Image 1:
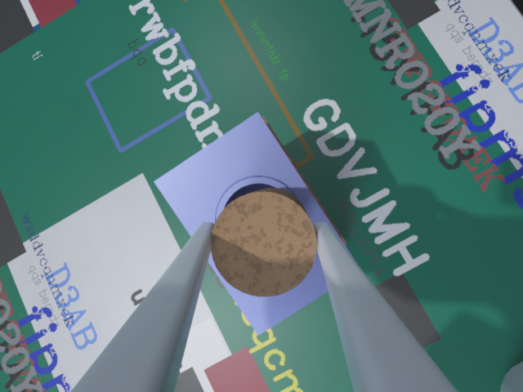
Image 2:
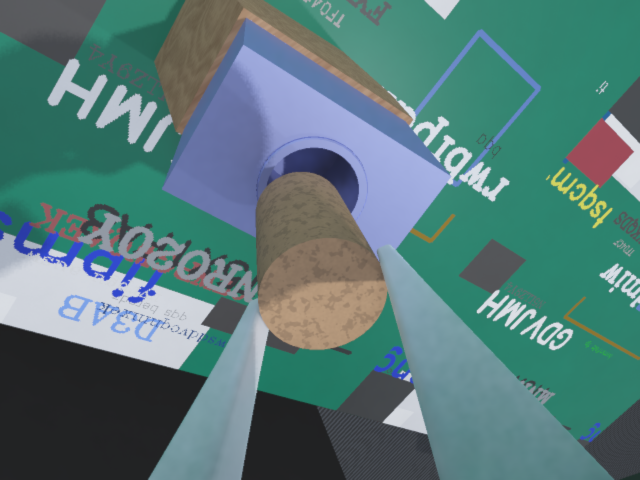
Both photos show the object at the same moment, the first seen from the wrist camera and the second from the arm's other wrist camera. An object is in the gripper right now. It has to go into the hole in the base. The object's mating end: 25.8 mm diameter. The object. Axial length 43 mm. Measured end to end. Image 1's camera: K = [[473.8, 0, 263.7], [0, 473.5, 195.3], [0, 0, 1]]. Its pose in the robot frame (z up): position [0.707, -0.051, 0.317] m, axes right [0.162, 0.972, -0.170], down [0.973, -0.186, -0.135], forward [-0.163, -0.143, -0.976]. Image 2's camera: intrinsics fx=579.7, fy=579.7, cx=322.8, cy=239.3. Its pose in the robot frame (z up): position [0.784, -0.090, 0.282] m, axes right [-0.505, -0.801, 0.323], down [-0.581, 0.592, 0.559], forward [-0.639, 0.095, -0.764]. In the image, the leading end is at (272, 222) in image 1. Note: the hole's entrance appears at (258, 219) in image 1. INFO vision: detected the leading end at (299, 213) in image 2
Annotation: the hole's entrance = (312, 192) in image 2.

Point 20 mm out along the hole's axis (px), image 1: (256, 228)
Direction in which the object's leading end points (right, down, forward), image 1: [0.07, -0.08, 0.99]
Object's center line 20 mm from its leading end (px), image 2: (309, 246)
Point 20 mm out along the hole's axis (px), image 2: (319, 222)
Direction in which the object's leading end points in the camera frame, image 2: [-0.15, -0.45, 0.88]
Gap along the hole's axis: 9 mm
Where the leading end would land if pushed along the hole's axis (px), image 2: (297, 200)
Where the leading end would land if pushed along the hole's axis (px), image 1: (272, 218)
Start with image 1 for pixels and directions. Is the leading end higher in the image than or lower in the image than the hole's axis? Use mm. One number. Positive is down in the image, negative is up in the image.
0
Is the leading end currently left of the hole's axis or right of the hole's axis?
Right
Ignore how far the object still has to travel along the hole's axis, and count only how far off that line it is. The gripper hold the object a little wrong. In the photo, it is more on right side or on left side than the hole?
Right side
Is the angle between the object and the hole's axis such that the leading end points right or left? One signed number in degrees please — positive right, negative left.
2.8
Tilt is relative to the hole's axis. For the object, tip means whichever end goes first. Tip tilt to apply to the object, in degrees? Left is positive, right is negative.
+2.8°
